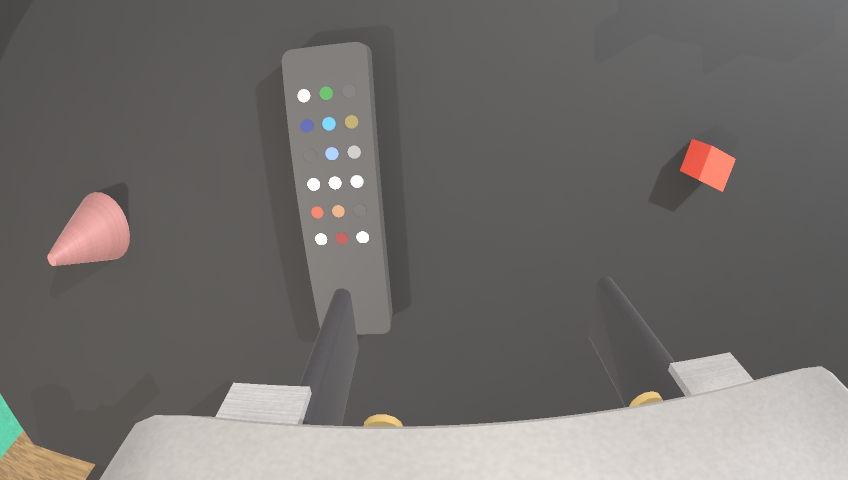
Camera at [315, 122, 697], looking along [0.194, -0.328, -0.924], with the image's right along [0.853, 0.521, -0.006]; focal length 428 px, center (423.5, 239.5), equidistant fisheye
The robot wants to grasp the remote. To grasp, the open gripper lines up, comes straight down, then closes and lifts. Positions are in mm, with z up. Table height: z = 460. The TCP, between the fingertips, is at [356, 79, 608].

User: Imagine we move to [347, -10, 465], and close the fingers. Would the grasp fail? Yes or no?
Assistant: No

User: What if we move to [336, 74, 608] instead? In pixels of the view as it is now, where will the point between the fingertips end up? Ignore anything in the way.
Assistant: [396, 297]

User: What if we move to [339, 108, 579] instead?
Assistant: [473, 161]

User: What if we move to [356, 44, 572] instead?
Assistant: [409, 335]

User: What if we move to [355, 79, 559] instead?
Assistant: [458, 240]
